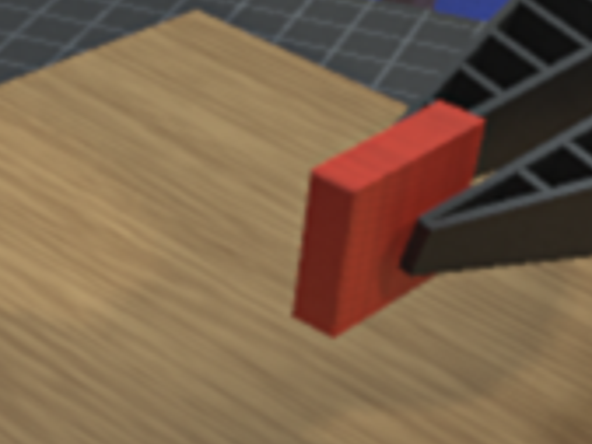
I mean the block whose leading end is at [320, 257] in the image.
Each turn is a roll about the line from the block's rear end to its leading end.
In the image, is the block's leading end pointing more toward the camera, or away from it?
Toward

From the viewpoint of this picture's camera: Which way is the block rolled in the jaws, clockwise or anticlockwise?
Anticlockwise

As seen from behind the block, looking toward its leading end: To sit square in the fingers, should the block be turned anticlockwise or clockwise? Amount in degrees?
Anticlockwise, 13 degrees

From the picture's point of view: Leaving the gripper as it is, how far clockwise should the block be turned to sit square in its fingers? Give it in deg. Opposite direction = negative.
13
